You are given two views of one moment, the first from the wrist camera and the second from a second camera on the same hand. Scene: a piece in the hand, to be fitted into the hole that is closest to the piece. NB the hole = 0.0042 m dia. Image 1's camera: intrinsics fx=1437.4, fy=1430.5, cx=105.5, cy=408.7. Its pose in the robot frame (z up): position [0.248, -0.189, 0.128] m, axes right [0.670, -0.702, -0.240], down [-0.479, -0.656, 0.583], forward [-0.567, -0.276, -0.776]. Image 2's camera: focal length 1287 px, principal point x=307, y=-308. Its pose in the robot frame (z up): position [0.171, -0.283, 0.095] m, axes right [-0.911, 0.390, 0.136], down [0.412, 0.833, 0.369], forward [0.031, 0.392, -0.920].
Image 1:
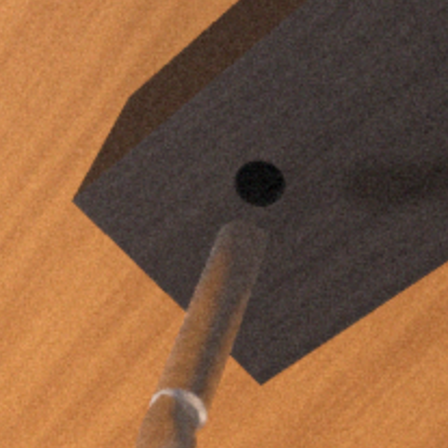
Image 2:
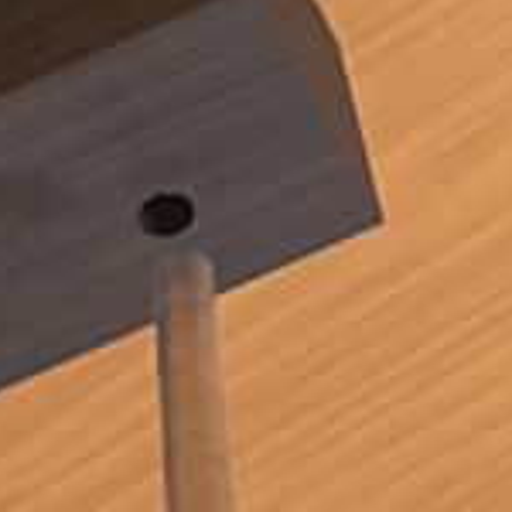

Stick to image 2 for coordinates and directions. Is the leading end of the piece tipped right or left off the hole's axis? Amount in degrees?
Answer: left, 1 degree
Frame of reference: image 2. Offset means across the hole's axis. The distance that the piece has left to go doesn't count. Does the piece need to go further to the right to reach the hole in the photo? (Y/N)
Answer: N
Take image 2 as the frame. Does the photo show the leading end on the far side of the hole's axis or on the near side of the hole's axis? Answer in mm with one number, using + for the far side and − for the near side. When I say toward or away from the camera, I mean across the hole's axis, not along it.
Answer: -1.5
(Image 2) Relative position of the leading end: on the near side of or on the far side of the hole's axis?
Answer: near side
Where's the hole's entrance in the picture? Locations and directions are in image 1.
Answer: x=259, y=183
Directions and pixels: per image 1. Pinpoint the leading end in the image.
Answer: x=242, y=239
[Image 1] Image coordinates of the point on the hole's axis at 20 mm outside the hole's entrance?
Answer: x=215, y=312
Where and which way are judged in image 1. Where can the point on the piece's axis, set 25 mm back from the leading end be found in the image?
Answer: x=173, y=423
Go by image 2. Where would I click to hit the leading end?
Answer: x=181, y=267
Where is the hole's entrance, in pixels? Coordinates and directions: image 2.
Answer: x=166, y=215
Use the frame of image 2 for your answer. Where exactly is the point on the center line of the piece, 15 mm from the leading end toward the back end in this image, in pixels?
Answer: x=198, y=473
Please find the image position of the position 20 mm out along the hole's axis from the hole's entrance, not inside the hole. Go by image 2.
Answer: x=178, y=468
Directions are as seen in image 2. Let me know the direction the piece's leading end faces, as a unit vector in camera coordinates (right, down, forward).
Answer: [-0.15, -0.37, 0.91]
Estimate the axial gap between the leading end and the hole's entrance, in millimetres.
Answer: 6.5 mm
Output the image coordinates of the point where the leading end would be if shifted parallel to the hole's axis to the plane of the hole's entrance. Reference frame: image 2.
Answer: x=177, y=198
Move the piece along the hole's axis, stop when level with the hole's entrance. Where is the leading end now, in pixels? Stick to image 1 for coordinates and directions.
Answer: x=255, y=201
